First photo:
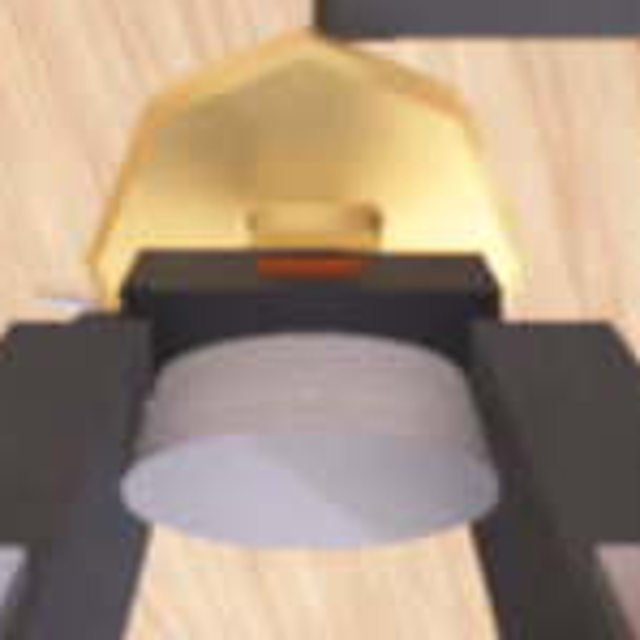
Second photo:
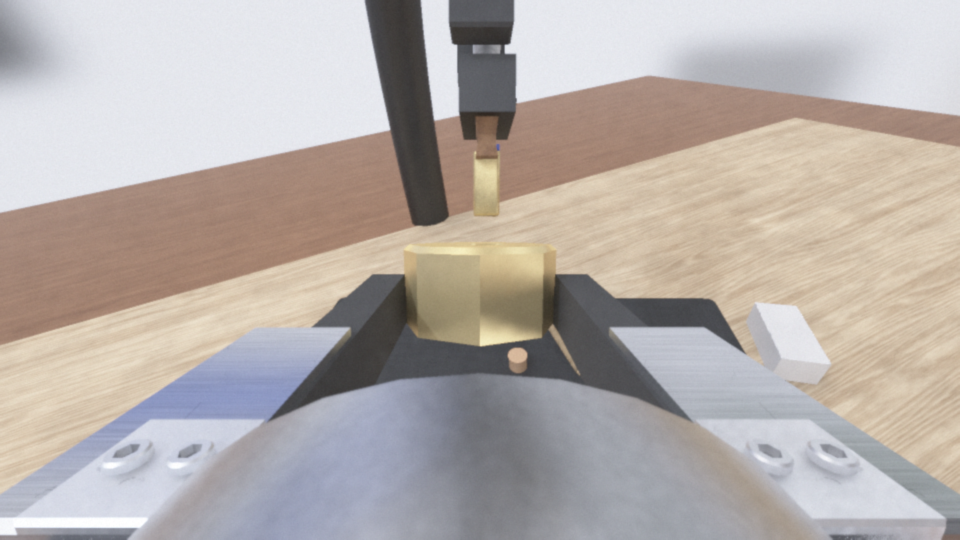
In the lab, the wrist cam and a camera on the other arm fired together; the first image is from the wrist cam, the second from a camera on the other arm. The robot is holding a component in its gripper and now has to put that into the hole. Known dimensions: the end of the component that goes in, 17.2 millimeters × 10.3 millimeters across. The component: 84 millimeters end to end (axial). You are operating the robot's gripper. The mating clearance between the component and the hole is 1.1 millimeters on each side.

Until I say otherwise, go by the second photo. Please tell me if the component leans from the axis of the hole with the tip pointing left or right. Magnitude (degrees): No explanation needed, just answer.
0°
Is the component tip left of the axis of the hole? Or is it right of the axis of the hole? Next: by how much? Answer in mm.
Left, 0.1 mm
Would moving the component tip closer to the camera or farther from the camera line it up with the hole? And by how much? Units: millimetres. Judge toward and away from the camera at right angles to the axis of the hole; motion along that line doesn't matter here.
Closer, 0.3 mm
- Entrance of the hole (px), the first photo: (312, 248)
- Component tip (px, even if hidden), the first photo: (311, 266)
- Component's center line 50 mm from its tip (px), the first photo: (311, 372)
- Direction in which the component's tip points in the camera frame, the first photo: [-0.01, -0.26, 0.97]
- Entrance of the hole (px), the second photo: (486, 244)
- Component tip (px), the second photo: (486, 215)
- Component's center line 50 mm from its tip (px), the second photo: (486, 89)
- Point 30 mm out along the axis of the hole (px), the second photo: (486, 170)
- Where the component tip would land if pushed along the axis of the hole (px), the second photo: (486, 244)
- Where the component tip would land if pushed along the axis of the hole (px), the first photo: (310, 248)
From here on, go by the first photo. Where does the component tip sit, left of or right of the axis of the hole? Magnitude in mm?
Left, 0.3 mm
